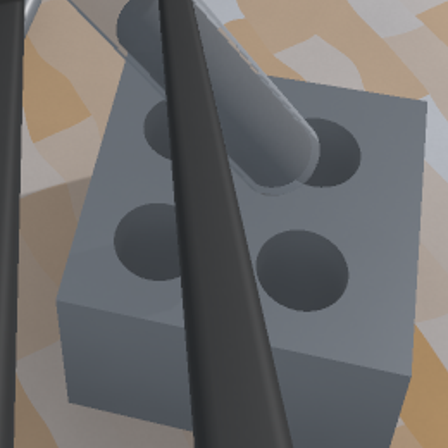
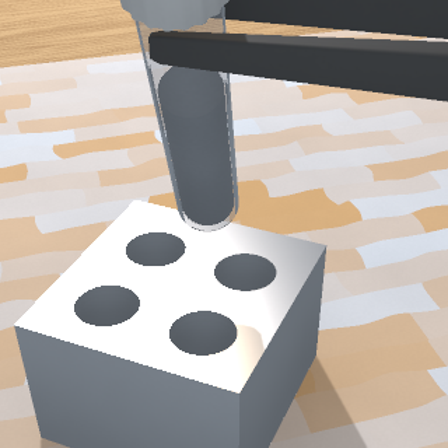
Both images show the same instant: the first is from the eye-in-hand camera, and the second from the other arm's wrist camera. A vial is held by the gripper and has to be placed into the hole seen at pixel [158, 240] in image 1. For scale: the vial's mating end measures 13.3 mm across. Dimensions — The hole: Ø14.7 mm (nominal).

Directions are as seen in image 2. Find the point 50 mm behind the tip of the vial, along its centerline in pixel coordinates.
[185, 52]
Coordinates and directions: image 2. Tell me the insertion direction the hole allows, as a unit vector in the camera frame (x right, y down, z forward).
[0.00, 0.74, 0.67]
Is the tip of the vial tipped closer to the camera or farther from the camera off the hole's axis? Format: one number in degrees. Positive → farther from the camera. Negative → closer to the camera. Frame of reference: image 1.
6
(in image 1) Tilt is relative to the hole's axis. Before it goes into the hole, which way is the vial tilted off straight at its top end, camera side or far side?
Camera side
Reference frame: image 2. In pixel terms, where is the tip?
[208, 206]
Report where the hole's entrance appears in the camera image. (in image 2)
[203, 332]
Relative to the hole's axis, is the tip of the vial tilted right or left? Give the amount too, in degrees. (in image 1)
right, 29°
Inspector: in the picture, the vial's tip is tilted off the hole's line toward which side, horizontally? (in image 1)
Right
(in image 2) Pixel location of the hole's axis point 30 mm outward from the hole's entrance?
[199, 213]
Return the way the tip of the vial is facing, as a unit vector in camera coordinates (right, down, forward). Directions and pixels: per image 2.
[0.04, 0.32, 0.95]
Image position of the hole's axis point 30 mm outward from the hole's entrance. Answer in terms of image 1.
[157, 131]
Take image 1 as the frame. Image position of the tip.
[282, 159]
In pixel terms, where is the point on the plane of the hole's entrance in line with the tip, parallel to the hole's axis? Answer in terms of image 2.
[210, 277]
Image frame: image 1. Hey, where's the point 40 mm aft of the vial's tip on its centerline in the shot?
[154, 19]
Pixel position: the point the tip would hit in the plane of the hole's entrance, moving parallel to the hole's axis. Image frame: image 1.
[274, 228]
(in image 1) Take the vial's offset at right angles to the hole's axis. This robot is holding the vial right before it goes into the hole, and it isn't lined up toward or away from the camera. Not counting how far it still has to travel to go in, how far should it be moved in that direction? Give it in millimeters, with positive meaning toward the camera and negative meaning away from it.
+4.4 mm
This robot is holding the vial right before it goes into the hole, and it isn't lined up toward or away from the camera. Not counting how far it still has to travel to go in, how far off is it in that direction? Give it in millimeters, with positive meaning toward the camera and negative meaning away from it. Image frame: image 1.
-4.4 mm
